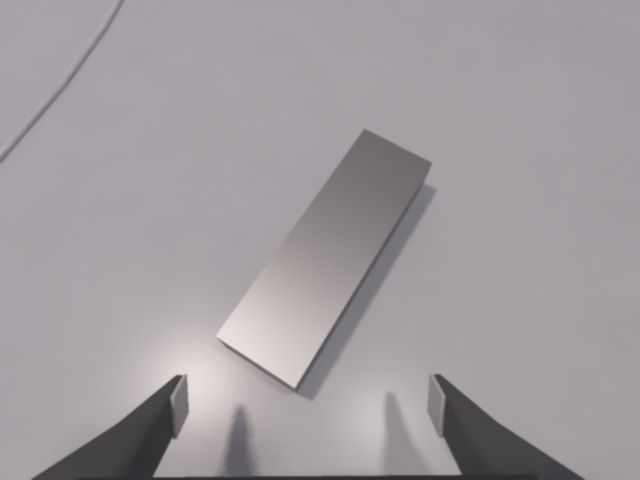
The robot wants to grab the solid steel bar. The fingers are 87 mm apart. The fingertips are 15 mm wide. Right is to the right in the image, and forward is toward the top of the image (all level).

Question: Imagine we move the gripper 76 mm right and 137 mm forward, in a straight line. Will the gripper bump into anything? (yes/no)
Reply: no
